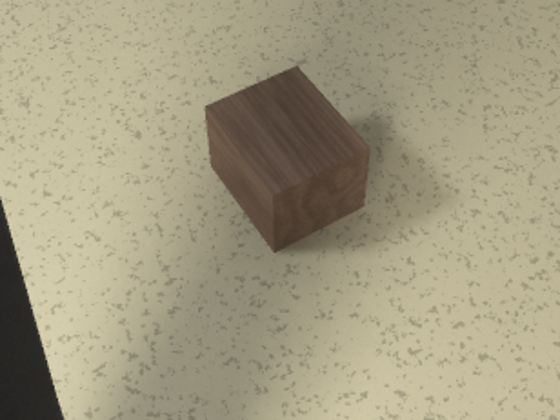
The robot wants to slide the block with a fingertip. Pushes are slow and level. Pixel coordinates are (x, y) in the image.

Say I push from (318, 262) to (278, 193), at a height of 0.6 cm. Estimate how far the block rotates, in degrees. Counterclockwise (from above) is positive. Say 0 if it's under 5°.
-31

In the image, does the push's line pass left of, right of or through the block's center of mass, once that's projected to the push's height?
Left of it

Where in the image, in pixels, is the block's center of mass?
(285, 157)

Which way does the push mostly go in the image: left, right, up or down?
up
